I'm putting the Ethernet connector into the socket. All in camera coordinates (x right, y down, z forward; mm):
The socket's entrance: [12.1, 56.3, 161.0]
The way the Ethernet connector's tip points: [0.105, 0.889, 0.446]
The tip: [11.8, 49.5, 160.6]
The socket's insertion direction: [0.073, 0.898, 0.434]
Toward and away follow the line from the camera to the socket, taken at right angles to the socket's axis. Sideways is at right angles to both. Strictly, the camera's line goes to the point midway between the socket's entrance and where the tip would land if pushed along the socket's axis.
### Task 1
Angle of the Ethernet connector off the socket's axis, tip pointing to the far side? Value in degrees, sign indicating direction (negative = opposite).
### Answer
1

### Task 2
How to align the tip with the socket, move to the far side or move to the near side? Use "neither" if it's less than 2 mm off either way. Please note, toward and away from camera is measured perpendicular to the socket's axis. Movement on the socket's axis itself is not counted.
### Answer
Near side

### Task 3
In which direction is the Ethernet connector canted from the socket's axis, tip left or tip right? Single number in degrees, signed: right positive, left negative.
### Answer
2
